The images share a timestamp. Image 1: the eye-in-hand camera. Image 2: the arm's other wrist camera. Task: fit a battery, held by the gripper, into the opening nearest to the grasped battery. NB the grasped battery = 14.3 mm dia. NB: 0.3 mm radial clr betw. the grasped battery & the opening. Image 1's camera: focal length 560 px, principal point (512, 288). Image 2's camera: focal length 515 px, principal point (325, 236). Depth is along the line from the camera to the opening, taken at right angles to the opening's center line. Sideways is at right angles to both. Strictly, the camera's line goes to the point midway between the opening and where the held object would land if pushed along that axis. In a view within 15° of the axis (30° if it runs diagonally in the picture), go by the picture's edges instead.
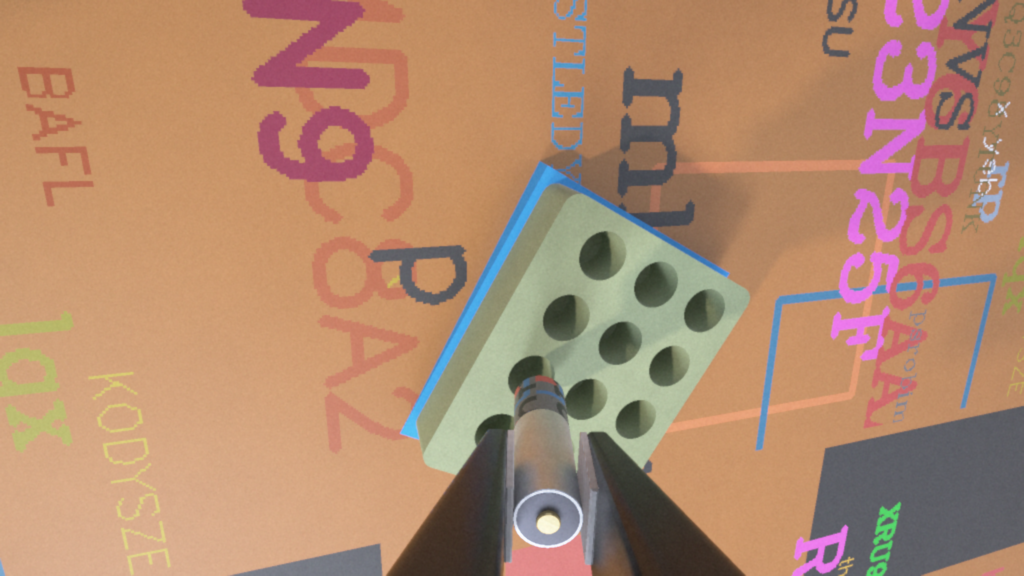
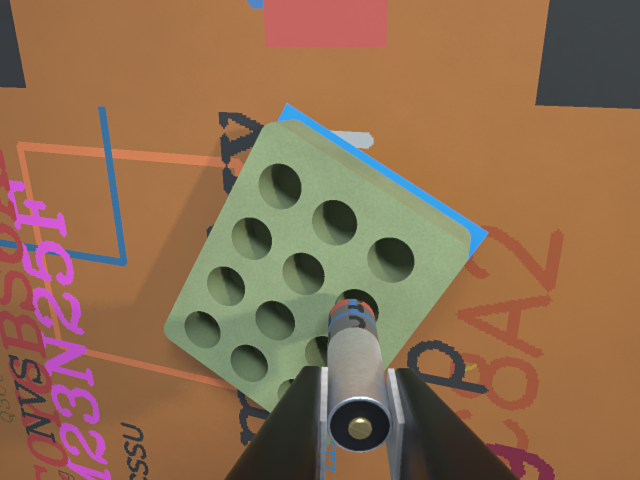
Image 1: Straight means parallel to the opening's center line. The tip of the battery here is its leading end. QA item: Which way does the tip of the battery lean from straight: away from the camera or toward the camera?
The tip leans 10° away from the camera.
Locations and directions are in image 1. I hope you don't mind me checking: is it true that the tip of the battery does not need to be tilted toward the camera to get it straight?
No
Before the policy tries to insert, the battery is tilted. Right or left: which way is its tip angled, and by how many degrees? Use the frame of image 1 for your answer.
Right, 13 degrees
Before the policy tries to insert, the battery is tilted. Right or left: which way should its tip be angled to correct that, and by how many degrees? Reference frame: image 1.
Left, 13 degrees
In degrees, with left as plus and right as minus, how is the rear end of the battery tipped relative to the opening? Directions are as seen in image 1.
+13°
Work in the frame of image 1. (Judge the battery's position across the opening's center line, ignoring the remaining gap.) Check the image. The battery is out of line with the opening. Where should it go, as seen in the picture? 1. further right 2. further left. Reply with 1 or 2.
1
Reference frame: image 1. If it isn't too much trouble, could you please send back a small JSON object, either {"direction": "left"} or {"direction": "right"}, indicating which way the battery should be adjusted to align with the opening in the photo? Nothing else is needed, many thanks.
{"direction": "right"}
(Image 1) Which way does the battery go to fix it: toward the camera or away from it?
Toward the camera, 0.6 mm.
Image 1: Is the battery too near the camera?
No
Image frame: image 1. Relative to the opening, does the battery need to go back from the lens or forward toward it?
Forward toward the lens, 0.6 mm.
